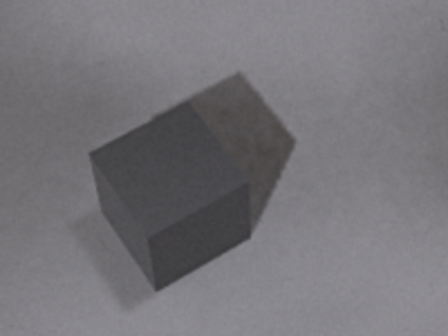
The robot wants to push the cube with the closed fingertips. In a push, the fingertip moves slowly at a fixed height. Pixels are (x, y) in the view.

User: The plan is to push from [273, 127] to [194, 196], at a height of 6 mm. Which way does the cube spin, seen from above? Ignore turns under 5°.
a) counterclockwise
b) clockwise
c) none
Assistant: c
